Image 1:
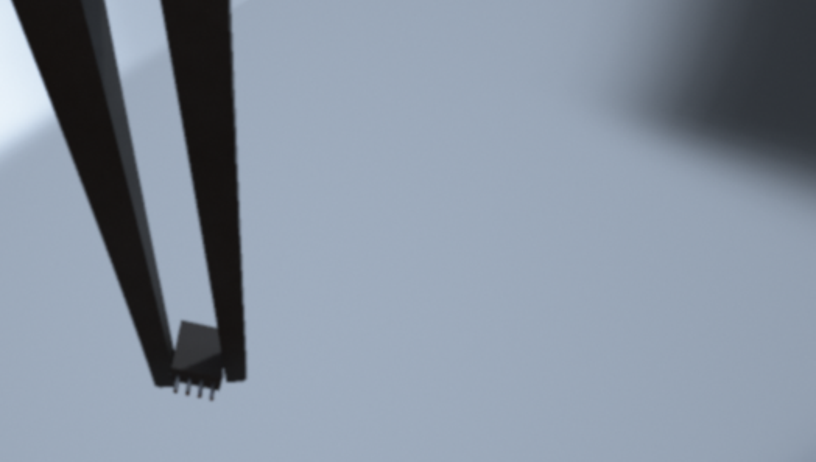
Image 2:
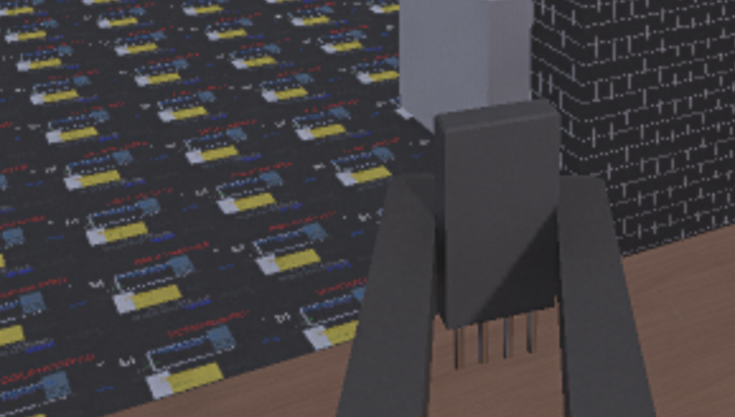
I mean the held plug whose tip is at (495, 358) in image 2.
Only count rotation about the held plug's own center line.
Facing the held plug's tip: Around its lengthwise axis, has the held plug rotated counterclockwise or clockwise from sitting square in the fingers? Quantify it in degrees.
Clockwise, 19°
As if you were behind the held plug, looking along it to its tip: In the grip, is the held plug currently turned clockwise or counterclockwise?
Counterclockwise
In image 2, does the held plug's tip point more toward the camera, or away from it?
Away
